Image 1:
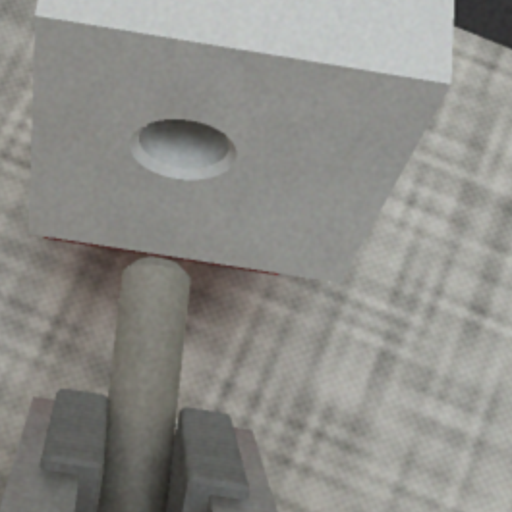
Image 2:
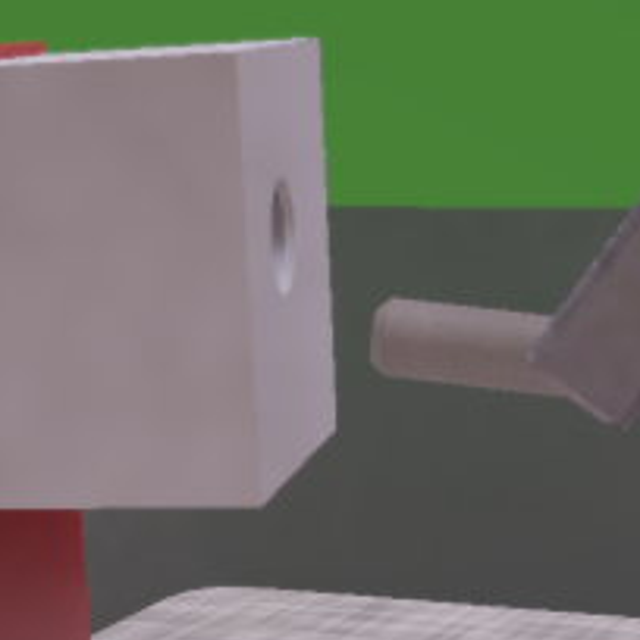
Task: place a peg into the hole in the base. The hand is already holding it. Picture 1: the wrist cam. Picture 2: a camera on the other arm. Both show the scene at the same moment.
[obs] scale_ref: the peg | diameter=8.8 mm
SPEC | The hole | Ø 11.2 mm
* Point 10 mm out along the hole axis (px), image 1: (173,220)
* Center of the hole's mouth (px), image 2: (283,235)

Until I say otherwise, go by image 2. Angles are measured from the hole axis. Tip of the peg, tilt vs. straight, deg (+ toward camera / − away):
3°

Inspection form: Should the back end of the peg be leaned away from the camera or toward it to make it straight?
The back end should be leaned 3° toward the camera.
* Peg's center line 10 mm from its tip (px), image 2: (461,345)
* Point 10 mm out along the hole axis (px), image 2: (369,232)
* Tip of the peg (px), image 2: (374,334)
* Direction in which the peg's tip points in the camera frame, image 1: [0.11, -0.97, 0.24]
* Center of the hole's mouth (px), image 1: (183,150)

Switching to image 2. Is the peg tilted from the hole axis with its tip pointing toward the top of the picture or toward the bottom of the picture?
Up

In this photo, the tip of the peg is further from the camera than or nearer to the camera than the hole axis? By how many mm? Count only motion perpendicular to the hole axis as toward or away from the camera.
0.8 mm further
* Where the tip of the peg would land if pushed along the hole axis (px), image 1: (166,197)
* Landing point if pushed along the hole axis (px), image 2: (287,337)
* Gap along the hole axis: 10.1 mm
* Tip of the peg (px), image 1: (157,265)
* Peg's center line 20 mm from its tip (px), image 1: (141,416)

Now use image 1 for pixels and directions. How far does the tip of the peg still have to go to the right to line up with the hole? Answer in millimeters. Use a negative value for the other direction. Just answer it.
1.2

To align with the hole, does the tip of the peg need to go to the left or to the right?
Right
